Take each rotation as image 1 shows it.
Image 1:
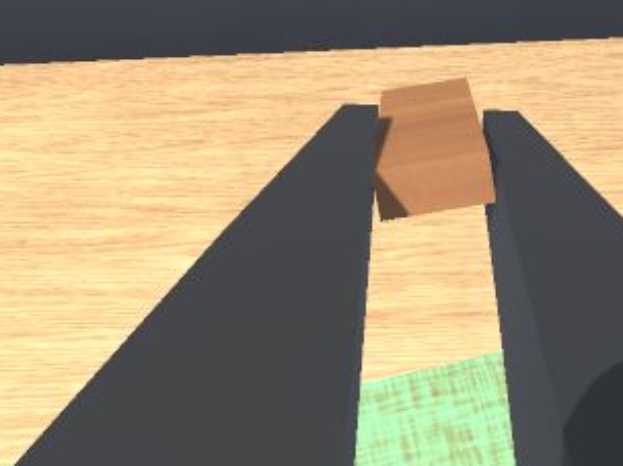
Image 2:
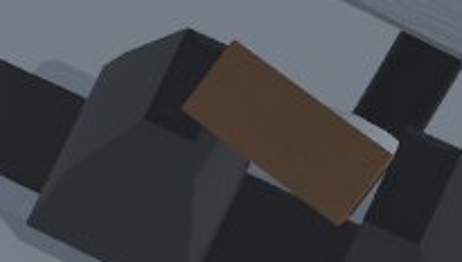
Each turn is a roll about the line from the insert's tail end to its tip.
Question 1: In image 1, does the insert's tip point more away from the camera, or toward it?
Away
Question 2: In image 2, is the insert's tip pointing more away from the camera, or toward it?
Toward
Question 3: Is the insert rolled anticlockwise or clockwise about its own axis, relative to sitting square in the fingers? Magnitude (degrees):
Anticlockwise, 12°
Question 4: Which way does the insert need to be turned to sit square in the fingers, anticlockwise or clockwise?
Clockwise
